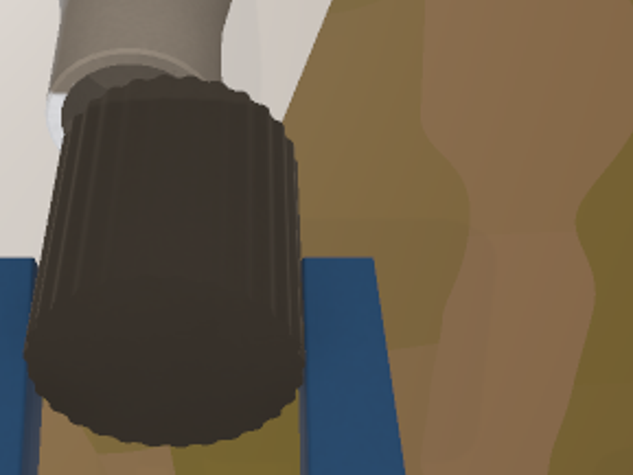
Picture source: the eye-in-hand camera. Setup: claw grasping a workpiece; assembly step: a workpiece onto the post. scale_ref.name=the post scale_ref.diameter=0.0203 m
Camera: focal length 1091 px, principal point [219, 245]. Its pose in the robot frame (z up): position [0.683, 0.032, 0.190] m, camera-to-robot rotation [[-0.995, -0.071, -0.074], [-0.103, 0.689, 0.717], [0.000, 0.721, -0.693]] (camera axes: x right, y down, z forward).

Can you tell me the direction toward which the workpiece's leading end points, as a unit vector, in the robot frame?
[-0.02, 0.00, -1.00]
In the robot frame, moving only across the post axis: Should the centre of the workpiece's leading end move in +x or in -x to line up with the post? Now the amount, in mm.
+x, 5.4 mm
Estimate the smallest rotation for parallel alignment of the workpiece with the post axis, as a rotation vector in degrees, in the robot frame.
[0, -1, 0]
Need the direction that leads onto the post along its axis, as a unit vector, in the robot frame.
[0.00, 0.00, -1.00]
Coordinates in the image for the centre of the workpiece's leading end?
[178, 169]
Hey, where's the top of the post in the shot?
[133, 122]
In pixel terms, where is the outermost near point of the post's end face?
[136, 53]
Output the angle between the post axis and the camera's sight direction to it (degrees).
40°
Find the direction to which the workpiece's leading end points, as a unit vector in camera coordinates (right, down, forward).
[0.02, -0.72, 0.69]
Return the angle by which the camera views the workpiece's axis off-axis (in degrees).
42°
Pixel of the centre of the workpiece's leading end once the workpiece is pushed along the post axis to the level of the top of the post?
[180, 123]
